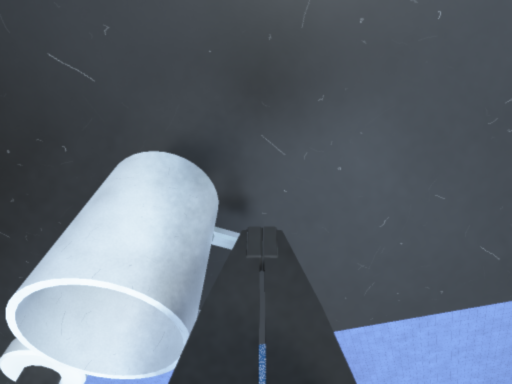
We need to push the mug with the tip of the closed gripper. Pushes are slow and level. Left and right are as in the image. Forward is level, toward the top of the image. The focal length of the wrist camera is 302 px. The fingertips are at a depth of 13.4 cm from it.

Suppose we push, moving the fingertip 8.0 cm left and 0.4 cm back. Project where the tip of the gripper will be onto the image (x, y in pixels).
(85, 238)

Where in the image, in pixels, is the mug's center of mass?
(154, 246)

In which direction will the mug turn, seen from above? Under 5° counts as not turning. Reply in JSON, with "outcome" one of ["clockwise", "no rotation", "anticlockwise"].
{"outcome": "anticlockwise"}

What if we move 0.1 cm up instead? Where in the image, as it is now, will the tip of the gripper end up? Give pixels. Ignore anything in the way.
(262, 234)

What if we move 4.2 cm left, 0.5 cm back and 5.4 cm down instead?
(191, 178)

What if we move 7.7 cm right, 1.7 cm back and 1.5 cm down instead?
(412, 240)

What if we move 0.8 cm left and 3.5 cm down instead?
(247, 189)
